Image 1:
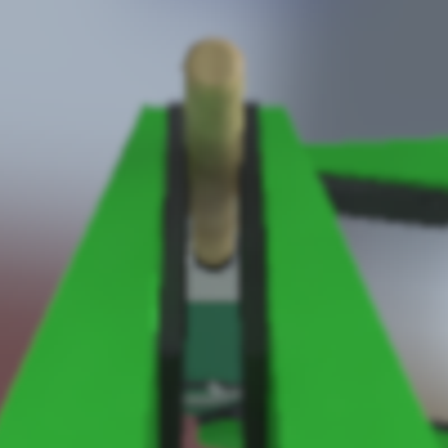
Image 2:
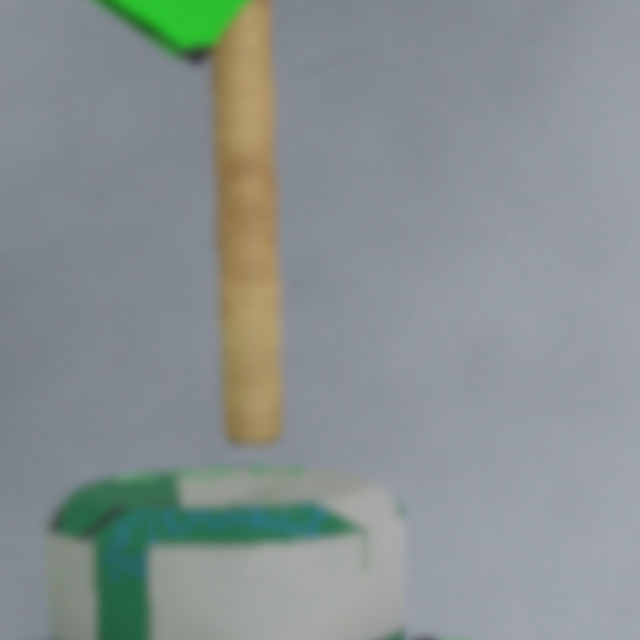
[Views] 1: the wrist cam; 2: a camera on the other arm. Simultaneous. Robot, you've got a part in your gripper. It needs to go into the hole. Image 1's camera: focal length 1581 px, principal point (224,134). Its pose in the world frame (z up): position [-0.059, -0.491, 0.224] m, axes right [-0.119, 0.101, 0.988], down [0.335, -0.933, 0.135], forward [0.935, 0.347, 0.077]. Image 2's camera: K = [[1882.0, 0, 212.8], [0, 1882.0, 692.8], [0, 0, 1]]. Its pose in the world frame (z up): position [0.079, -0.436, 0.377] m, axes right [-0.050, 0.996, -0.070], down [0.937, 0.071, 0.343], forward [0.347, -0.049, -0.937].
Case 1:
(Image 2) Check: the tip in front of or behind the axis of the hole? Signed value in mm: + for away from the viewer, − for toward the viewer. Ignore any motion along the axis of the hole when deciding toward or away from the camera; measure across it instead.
0
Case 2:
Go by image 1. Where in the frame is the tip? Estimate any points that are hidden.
(213,245)
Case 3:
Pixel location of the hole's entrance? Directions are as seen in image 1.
(212,251)
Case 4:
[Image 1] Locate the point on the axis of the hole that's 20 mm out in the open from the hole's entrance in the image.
(213,213)
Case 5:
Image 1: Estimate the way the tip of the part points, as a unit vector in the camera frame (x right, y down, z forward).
[-0.01, 0.26, 0.97]
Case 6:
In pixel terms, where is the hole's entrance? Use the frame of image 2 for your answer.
(254,488)
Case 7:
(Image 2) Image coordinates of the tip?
(253,443)
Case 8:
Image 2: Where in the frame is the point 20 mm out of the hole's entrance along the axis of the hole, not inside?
(246,215)
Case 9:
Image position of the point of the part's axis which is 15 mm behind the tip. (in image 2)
(247,238)
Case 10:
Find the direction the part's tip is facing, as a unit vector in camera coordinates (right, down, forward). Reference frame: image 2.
[0.04, 0.97, 0.24]
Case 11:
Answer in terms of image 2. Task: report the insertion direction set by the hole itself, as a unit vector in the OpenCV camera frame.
[0.03, 0.97, 0.24]
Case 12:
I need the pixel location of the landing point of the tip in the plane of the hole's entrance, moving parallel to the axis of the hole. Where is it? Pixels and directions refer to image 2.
(254,488)
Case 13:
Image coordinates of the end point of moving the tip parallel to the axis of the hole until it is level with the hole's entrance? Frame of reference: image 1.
(213,251)
